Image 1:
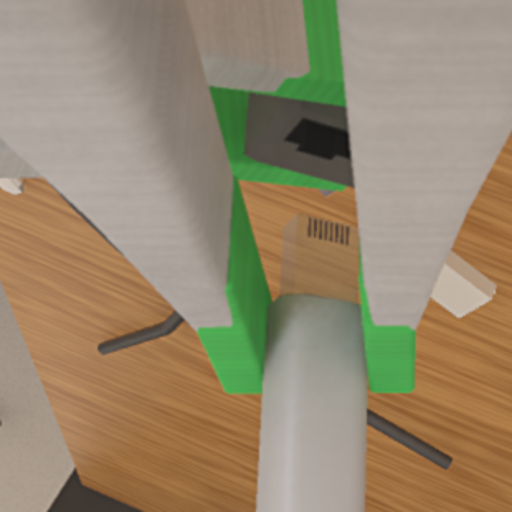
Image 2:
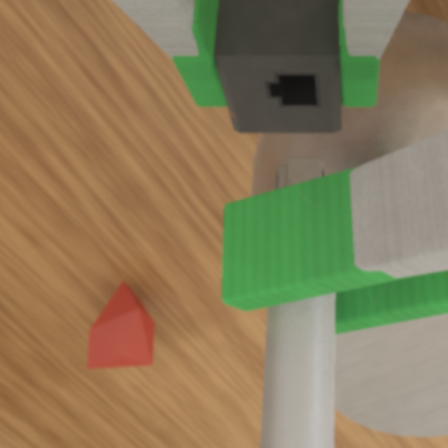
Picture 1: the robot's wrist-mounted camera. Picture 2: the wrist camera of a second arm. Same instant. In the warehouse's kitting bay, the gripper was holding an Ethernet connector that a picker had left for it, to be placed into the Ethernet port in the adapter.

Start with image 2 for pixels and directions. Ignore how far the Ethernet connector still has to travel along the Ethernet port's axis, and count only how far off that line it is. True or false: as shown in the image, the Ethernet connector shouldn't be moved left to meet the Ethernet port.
False

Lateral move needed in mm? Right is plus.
-2.1 mm

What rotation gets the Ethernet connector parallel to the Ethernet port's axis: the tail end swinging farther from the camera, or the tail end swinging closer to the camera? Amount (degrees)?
closer, 1 degree

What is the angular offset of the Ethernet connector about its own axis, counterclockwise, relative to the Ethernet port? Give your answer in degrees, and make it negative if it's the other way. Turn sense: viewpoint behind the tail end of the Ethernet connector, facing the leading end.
1

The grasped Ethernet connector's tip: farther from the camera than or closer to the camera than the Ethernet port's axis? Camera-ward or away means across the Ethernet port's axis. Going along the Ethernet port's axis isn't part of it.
closer
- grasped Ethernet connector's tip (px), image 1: (321, 226)
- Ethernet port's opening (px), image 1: (328, 139)
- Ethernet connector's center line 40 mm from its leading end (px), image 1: (313, 453)
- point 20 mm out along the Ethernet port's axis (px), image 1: (323, 240)
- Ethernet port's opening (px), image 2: (298, 90)
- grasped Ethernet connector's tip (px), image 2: (306, 170)
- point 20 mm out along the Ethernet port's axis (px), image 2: (294, 179)
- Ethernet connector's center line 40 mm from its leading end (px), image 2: (299, 388)
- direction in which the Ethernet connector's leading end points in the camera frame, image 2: [0.00, -0.88, 0.48]
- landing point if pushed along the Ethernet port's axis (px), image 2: (308, 86)
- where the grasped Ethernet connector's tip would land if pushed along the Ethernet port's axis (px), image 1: (326, 131)
